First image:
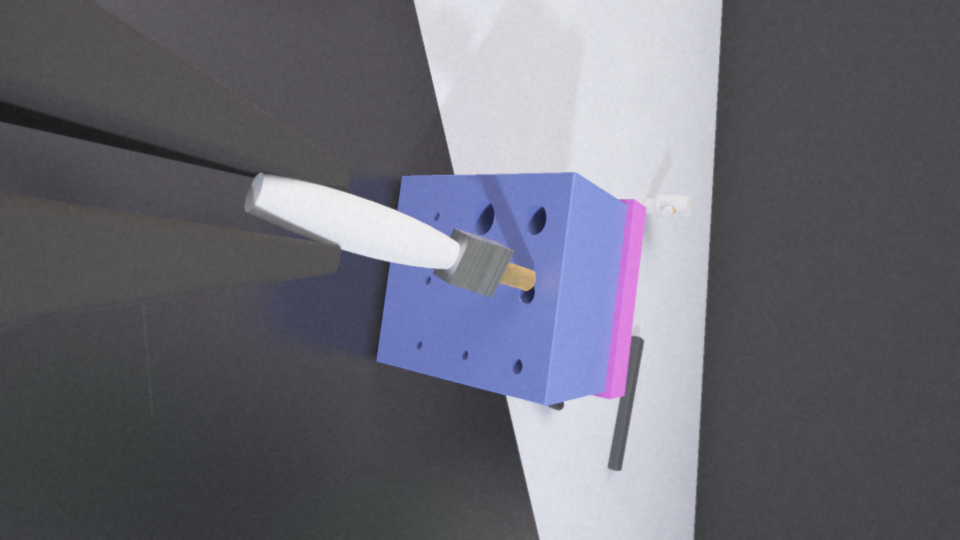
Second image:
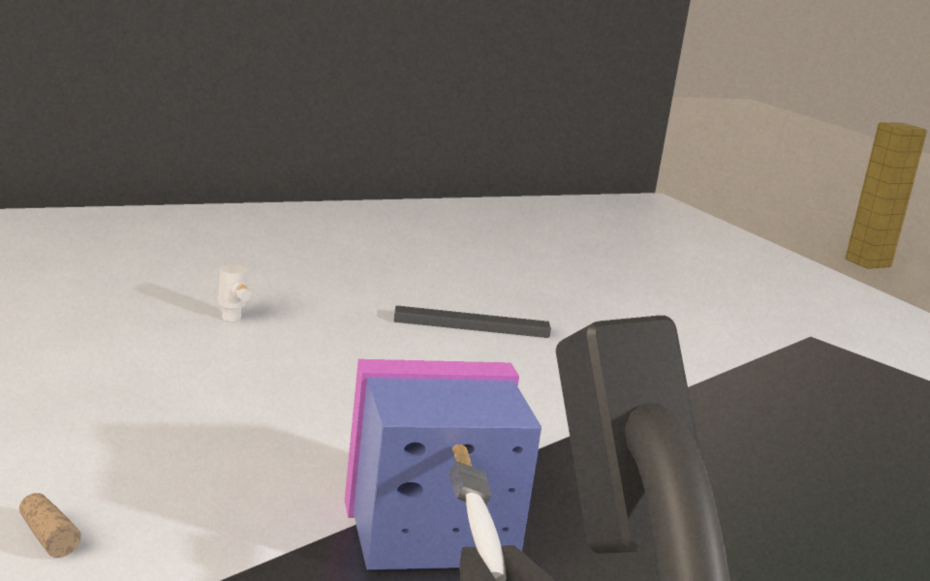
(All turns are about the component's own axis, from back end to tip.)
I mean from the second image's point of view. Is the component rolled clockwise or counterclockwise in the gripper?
clockwise

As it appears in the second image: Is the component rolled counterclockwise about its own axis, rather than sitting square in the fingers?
no

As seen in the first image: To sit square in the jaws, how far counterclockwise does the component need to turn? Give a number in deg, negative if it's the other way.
+20

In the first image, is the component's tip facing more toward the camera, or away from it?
away

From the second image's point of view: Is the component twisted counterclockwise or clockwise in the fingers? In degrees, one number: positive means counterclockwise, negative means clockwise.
-20
